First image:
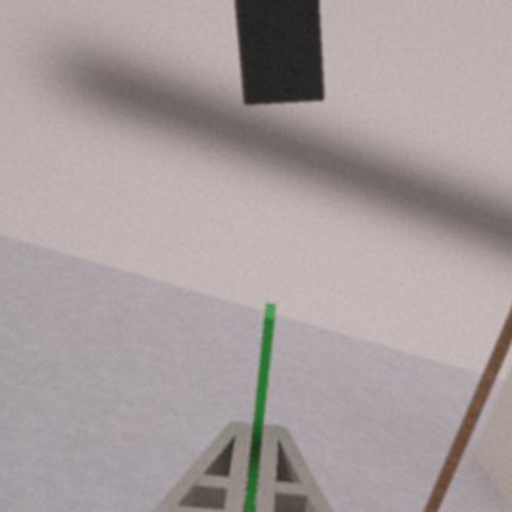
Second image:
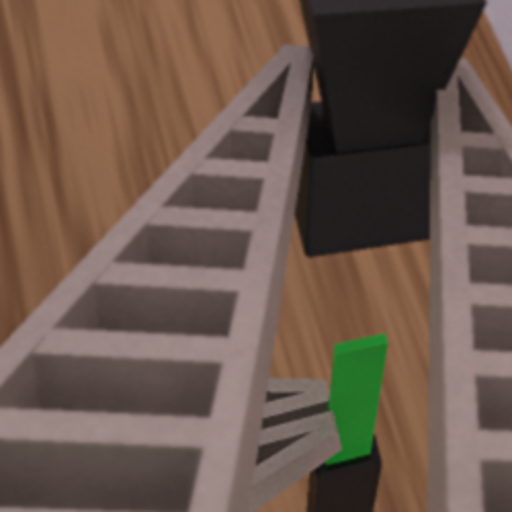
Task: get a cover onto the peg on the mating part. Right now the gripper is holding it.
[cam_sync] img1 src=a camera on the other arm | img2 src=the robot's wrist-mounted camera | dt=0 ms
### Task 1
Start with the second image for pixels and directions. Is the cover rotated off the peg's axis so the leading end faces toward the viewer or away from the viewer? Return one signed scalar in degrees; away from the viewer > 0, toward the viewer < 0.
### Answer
-11
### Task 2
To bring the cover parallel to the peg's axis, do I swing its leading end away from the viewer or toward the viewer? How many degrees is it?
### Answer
away, 11°
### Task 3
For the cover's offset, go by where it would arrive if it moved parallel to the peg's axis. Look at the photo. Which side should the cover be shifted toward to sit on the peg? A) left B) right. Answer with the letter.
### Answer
B
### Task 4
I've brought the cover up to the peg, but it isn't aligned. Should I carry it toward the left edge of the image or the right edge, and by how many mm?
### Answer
The right edge, 2 mm
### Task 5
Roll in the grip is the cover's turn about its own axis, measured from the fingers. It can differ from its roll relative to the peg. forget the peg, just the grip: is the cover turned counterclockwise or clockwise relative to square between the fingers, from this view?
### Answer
counterclockwise
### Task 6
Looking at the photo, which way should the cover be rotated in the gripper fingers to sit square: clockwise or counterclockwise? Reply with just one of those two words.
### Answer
clockwise
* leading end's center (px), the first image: (286, 102)
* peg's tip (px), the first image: (270, 310)
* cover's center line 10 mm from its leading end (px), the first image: (280, 17)
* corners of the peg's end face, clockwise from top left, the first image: (265, 302), (276, 303), (275, 319), (263, 317)
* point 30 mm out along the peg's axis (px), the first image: (293, 91)
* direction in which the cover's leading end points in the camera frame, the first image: [0.05, 0.93, 0.36]
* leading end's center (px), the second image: (361, 221)
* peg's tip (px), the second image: (361, 343)
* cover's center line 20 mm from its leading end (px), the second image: (372, 90)
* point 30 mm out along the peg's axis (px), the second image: (377, 217)
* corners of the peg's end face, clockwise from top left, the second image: (334, 344), (385, 333), (388, 343), (336, 354)
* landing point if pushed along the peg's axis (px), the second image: (348, 341)
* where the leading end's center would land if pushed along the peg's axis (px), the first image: (264, 313)
